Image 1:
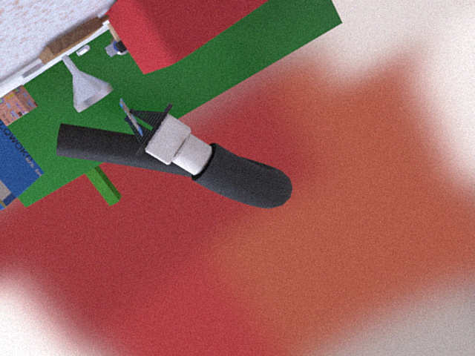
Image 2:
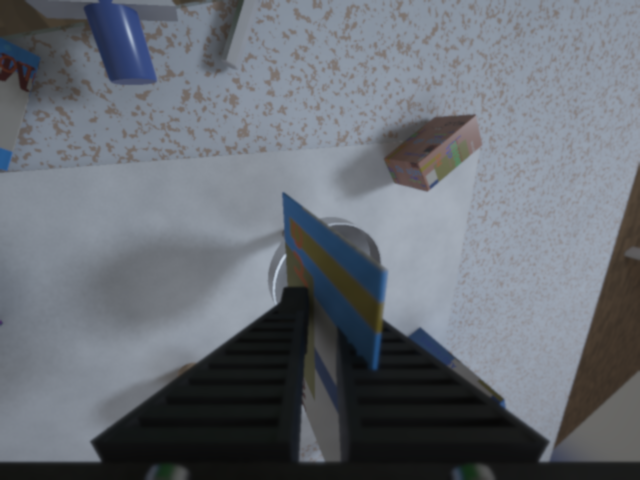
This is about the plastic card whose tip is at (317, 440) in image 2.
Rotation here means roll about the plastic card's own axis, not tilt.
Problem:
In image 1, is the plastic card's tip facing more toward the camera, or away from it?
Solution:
toward

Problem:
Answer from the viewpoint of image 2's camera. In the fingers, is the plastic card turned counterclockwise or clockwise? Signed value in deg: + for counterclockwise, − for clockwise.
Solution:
+24

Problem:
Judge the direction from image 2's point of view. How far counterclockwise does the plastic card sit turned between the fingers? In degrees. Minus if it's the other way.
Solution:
+24

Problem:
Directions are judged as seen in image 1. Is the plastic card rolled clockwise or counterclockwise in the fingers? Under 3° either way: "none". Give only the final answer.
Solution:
clockwise
